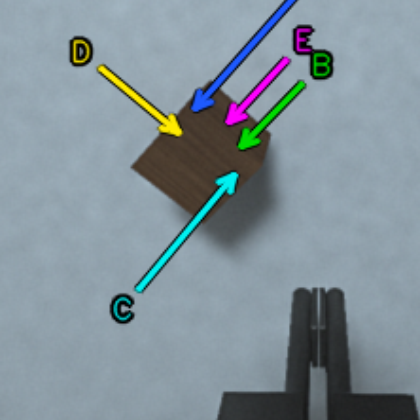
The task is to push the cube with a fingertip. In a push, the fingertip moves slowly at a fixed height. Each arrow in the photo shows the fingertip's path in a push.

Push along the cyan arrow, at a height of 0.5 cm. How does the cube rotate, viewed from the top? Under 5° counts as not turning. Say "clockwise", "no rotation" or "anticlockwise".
anticlockwise
